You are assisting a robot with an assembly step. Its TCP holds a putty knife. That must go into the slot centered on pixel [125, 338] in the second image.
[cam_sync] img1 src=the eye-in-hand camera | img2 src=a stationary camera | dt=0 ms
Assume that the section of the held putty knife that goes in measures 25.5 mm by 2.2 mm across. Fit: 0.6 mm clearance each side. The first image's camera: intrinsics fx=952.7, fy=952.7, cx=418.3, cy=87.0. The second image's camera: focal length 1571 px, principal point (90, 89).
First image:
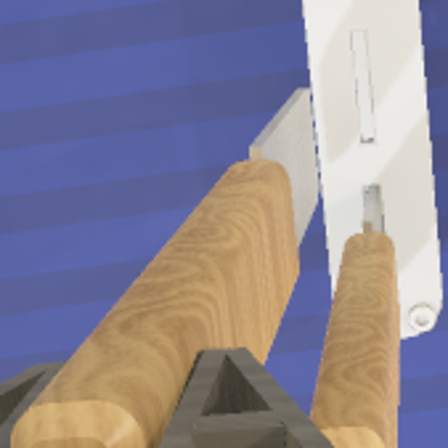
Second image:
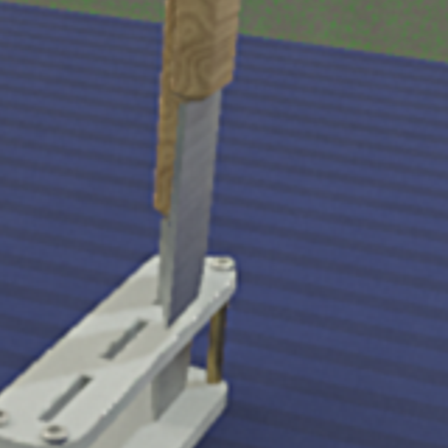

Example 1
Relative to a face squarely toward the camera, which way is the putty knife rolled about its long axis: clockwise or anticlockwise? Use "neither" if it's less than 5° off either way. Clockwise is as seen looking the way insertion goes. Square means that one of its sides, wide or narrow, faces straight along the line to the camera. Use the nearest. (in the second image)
Clockwise
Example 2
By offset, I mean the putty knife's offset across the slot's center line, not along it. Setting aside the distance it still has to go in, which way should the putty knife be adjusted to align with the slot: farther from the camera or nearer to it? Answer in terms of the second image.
Nearer
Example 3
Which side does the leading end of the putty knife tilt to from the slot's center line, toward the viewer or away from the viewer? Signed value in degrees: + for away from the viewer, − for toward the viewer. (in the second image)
+1
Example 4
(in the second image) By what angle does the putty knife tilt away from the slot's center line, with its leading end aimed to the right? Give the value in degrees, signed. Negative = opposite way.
-1
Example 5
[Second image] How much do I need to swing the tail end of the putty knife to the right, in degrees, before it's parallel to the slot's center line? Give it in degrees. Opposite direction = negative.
-1
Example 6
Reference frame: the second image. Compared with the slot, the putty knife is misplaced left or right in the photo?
Right
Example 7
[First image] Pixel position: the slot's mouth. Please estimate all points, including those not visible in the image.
(362, 88)
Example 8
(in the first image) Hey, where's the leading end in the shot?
(312, 137)
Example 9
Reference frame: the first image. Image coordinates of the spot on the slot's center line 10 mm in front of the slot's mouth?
(360, 96)
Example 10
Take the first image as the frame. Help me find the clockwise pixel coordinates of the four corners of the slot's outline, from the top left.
(350, 32), (364, 31), (374, 143), (360, 144)
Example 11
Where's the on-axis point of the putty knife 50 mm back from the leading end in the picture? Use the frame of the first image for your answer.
(276, 199)
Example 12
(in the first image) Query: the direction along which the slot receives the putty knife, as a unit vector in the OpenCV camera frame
[-0.01, -0.17, 0.98]
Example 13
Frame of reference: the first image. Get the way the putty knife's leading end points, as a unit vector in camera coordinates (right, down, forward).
[0.02, -0.17, 0.99]
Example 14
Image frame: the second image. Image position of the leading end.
(181, 313)
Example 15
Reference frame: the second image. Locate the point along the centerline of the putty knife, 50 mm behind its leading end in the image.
(197, 139)
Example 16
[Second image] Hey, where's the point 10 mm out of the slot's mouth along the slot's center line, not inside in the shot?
(127, 304)
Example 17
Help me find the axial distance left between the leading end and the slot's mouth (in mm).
6.3 mm
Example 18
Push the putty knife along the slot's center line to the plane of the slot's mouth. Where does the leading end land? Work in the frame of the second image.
(180, 334)
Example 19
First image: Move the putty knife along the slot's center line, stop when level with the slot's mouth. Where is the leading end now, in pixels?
(314, 131)
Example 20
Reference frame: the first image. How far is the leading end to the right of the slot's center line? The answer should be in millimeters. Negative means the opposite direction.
-11.3
